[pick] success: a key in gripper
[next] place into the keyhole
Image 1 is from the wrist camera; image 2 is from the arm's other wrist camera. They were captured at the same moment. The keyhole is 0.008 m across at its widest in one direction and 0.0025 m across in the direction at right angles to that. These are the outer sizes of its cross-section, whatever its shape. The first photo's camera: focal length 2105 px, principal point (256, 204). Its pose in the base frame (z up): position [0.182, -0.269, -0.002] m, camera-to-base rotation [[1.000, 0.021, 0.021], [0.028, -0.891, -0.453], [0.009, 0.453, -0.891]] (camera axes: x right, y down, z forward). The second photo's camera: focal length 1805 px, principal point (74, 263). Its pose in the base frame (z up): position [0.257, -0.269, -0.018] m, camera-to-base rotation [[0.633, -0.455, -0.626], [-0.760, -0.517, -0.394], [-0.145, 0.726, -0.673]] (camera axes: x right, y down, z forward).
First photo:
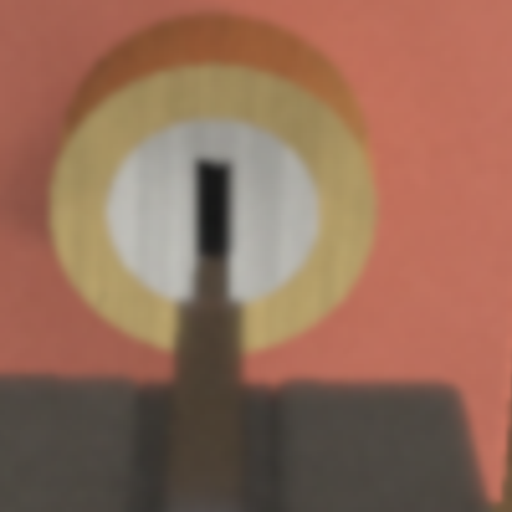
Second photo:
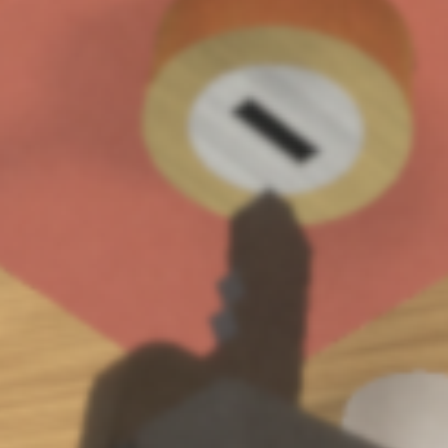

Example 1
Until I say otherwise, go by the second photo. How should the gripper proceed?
It's lined up and straight, so slide it straight in.
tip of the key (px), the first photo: (212, 274)
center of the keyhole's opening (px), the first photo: (213, 214)
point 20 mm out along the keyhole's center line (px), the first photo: (210, 376)
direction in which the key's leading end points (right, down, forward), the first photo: [-0.01, -0.45, 0.89]
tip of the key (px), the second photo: (269, 201)
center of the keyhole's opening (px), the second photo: (275, 131)
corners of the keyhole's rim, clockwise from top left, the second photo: (228, 111), (250, 95), (322, 150), (300, 166)
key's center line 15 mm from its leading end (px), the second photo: (253, 351)
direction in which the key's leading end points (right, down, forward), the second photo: [0.15, -0.73, 0.67]
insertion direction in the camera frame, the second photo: [0.14, -0.73, 0.67]
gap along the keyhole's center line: 7.8 mm
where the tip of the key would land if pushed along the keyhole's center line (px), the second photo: (276, 131)
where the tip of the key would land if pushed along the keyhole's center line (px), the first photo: (213, 216)
